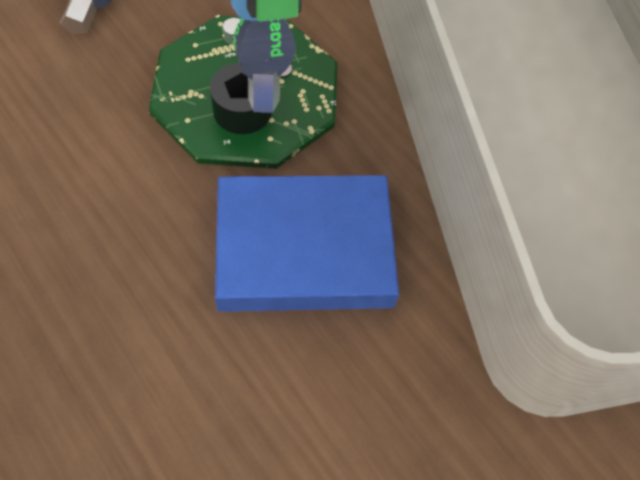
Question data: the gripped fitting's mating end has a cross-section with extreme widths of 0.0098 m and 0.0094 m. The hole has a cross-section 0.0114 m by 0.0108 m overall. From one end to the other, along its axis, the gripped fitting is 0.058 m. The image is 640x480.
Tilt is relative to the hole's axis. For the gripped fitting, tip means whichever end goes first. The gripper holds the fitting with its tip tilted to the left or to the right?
The tip is tilted to the left.
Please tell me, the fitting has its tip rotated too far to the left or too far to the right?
Too far to the left.
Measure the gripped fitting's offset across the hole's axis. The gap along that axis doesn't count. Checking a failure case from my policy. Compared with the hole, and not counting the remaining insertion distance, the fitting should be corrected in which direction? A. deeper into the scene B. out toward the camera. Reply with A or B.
A
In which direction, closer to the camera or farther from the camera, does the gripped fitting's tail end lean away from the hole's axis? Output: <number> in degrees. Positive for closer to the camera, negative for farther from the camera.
-14
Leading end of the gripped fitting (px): (263, 104)
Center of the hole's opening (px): (241, 86)
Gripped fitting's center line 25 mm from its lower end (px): (264, 35)
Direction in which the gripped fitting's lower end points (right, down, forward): [-0.06, 0.67, 0.74]
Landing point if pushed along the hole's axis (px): (264, 113)
